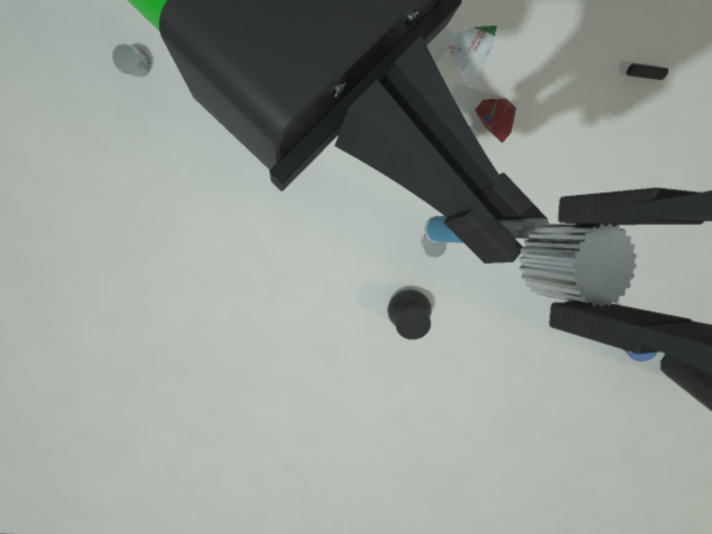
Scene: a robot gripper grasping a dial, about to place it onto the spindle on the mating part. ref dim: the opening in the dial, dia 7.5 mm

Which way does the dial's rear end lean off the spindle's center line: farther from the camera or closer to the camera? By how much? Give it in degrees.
0°
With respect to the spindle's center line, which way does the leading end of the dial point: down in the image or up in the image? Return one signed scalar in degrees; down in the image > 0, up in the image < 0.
0
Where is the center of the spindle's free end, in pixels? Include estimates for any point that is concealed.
(542, 229)
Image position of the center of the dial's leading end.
(548, 260)
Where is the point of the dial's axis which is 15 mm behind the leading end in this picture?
(590, 264)
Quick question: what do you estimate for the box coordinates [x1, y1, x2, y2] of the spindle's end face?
[533, 218, 550, 239]
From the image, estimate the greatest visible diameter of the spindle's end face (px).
21 px
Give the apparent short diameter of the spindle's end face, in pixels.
17 px
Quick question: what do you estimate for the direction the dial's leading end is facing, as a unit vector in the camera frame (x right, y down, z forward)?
[-0.30, -0.09, 0.95]
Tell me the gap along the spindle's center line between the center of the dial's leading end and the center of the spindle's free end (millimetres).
3 mm
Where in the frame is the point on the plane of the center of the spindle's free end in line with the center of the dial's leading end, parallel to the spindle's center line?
(541, 259)
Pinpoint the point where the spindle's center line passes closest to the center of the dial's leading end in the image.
(549, 229)
